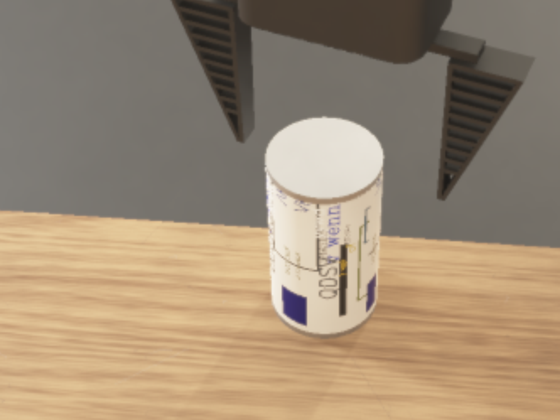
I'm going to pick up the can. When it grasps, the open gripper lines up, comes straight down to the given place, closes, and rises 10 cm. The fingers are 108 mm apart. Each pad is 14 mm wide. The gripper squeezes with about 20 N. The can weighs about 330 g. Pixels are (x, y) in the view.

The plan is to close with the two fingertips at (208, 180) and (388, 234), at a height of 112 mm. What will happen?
It slips out as the fingers close.
